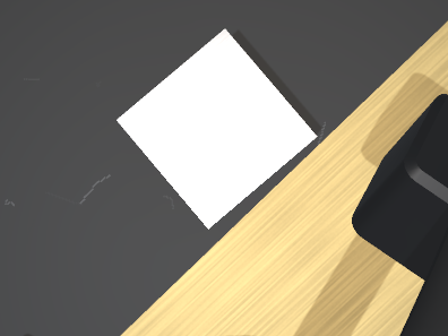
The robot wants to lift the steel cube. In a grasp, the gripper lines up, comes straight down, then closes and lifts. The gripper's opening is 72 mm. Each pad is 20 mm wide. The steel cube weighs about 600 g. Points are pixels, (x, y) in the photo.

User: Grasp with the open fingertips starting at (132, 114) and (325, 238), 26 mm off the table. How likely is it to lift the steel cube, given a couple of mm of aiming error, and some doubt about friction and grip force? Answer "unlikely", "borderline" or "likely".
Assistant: borderline
